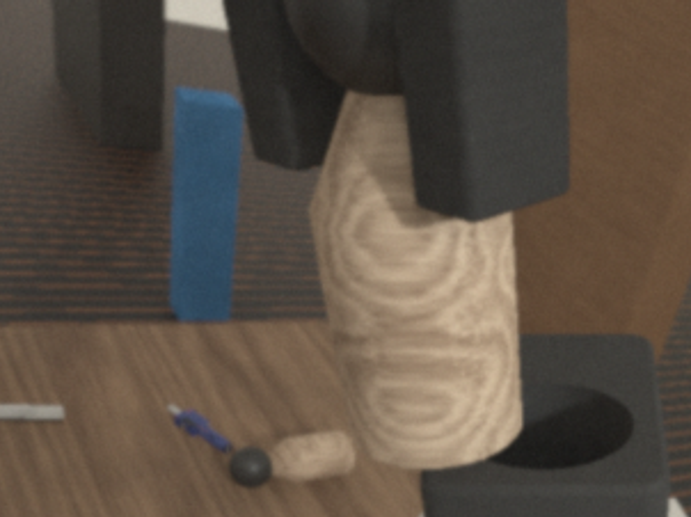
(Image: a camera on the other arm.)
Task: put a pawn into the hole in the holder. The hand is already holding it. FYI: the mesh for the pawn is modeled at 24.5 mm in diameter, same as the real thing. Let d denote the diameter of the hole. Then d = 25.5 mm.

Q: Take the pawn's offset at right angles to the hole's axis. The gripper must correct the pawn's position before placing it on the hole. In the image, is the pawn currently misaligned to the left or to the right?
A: To the left

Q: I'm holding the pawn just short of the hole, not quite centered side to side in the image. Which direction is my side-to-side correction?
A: Rightward.

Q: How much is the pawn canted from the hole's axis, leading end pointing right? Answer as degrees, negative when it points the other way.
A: 0.0

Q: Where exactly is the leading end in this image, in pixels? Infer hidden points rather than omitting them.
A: [437, 425]

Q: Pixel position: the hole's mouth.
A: [546, 423]

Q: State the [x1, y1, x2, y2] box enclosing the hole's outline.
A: [458, 383, 633, 469]

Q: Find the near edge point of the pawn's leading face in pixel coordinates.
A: [436, 468]

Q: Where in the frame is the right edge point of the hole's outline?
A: [633, 418]

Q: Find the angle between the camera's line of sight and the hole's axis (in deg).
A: 61.0 degrees

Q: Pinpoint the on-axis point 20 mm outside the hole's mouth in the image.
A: [542, 289]

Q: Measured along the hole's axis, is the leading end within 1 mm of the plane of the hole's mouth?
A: yes

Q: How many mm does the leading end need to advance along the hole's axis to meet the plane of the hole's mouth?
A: 0.2 mm

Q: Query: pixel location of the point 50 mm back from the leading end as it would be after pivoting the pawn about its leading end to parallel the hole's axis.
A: [391, 27]

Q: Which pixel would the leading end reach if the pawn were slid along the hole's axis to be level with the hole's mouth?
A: [437, 426]

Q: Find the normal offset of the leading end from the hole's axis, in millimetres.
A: 15.7 mm
